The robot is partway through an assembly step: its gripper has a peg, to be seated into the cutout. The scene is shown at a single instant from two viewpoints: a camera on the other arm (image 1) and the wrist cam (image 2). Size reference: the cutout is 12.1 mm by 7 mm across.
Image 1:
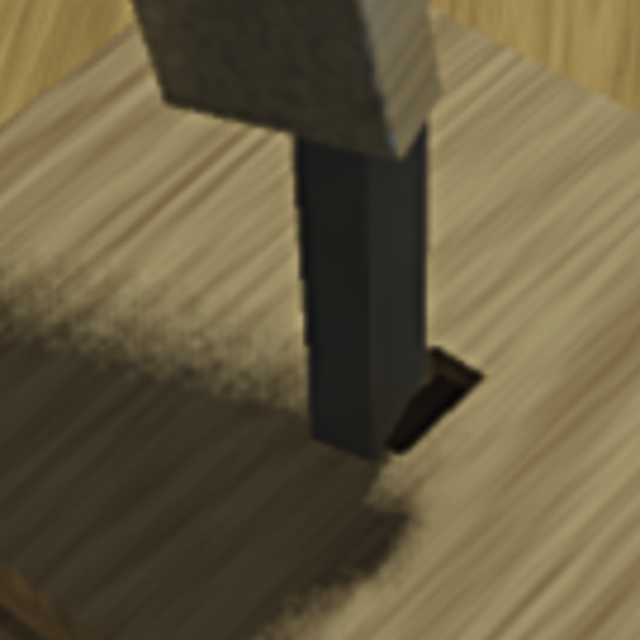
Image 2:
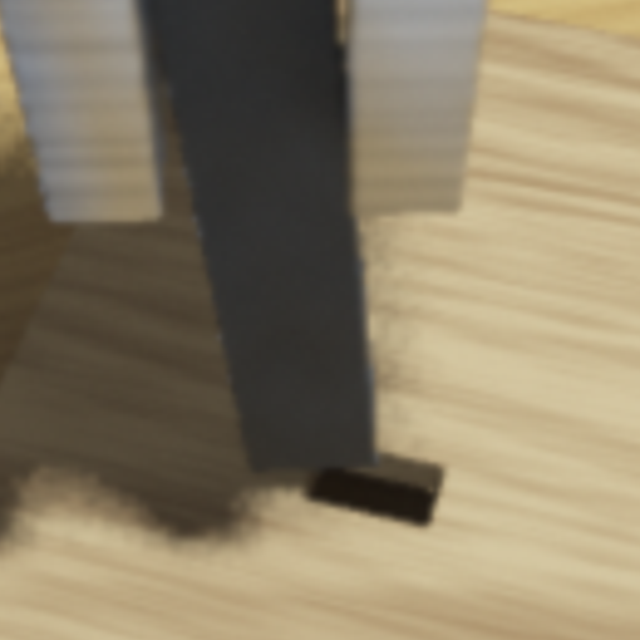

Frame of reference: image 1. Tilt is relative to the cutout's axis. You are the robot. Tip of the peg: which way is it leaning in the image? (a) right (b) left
b

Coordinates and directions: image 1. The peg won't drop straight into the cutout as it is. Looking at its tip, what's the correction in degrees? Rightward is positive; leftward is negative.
+6°

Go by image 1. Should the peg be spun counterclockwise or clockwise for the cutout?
Clockwise

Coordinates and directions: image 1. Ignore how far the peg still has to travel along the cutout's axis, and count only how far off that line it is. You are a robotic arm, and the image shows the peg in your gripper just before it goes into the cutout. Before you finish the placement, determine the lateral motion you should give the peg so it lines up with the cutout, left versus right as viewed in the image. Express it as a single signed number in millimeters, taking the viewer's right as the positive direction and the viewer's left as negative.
+4.3 mm

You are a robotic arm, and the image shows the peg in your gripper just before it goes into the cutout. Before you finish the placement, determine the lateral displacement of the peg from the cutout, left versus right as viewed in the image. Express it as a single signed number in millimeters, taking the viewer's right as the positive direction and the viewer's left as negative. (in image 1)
-4.3 mm

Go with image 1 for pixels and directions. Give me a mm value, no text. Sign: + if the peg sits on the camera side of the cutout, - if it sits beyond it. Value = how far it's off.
3.5

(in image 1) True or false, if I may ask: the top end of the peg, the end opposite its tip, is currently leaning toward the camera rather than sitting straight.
True
